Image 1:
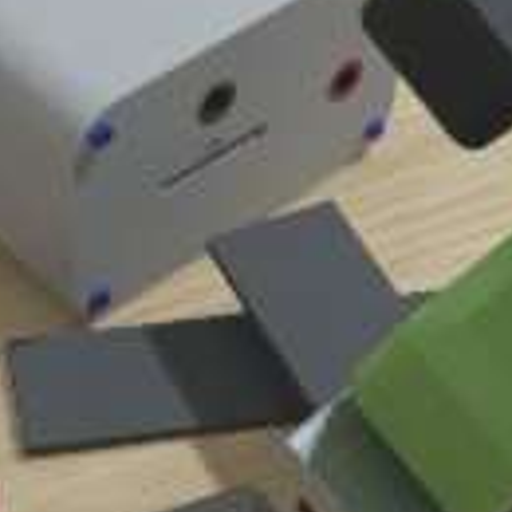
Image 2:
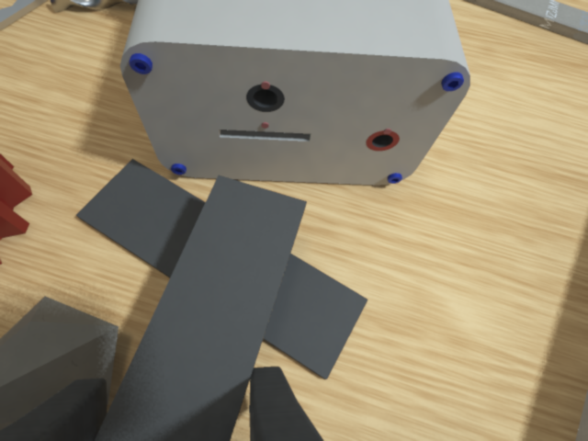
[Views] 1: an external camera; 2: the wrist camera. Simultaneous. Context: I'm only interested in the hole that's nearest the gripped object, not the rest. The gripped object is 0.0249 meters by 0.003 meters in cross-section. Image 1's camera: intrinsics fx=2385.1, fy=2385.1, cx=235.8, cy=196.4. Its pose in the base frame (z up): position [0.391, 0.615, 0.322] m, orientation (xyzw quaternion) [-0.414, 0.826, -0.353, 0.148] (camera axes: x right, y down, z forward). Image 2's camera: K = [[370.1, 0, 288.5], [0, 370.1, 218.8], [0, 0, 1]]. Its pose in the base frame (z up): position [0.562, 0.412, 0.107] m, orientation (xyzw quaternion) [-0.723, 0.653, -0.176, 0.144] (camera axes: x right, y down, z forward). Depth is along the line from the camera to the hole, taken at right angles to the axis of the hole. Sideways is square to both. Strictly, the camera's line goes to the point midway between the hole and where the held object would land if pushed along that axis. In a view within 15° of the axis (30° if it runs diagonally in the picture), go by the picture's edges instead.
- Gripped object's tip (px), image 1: (268, 223)
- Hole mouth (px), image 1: (213, 159)
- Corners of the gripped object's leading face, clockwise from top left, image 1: (206, 237), (331, 197), (330, 209), (205, 249)
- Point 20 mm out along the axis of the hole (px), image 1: (290, 221)
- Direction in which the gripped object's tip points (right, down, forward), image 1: [-0.44, -0.65, 0.62]
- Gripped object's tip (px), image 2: (262, 190)
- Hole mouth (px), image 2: (265, 135)
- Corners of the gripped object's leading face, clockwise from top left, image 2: (218, 174), (307, 201), (306, 206), (219, 180)
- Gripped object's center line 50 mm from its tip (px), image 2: (186, 384)
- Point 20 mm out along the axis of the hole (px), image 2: (262, 198)
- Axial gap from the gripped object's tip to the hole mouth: 15 mm
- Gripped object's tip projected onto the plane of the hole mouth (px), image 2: (264, 145)
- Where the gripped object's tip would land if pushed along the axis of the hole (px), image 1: (212, 177)
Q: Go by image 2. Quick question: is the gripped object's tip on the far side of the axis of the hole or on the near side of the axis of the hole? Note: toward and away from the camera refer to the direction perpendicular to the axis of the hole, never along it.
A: Far side
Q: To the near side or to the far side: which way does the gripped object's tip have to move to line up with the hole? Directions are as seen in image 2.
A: Near side
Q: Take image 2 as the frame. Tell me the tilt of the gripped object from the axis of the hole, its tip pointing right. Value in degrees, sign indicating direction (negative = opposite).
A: 17
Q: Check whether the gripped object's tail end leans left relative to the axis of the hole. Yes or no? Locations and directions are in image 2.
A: Yes
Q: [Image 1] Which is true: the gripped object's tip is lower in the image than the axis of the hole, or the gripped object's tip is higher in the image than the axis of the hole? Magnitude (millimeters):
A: Lower, 3 mm
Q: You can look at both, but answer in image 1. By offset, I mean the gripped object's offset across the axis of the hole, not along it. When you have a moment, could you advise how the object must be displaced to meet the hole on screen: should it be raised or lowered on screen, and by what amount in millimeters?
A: Raised, 3 mm
